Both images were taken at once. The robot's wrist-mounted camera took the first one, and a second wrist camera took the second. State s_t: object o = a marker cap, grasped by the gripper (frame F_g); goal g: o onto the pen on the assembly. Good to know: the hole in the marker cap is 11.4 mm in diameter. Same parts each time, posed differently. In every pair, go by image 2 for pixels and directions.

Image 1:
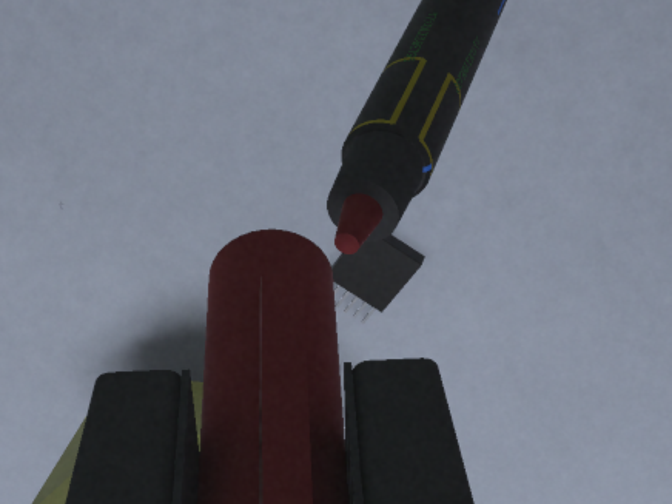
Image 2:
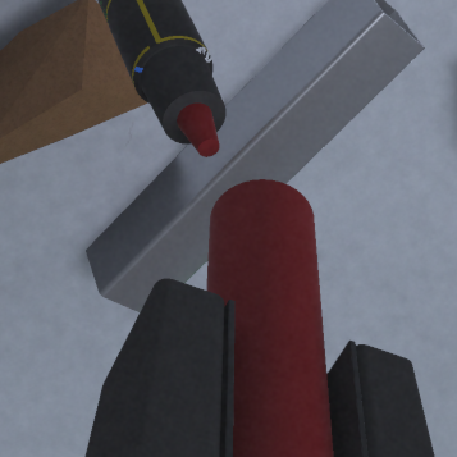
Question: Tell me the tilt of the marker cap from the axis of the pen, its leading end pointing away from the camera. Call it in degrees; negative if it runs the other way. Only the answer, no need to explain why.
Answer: 12.9

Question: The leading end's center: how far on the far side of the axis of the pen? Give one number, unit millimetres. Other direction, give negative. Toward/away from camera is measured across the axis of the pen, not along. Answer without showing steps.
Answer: 5.8

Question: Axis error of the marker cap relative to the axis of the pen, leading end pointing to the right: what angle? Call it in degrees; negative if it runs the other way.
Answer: 14.6

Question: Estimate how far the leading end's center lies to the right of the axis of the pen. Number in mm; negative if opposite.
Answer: 2.3

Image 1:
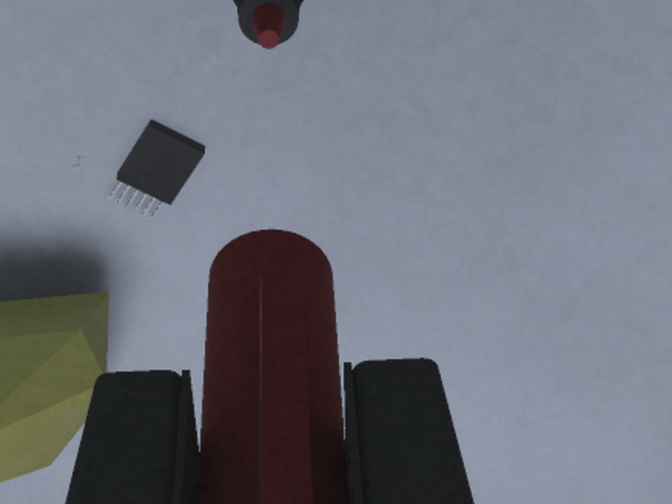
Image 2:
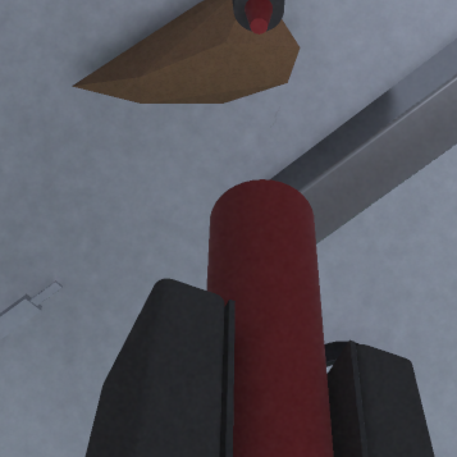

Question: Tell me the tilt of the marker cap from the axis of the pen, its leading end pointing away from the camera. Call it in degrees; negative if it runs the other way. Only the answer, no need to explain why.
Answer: 0.0

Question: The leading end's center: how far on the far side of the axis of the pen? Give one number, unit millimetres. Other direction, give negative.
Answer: 0.0

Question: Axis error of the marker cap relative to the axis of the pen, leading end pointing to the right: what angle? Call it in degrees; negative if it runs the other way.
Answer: 0.0

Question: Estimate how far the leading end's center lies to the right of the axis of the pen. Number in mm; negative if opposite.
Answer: 0.0

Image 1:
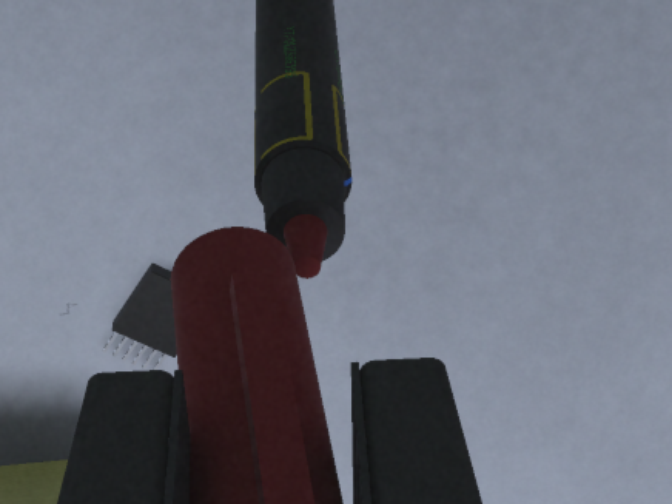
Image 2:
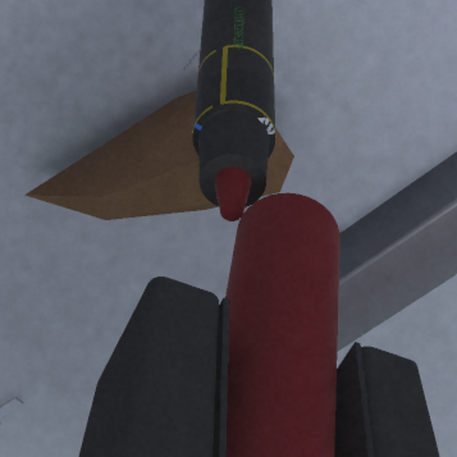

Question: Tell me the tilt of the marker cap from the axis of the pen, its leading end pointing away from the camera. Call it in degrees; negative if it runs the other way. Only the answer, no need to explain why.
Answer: 4.5

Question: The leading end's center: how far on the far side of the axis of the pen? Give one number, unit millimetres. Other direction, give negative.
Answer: 3.6

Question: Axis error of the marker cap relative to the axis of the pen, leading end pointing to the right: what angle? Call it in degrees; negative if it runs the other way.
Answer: 4.4

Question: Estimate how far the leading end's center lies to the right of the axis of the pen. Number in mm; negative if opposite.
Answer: 8.0
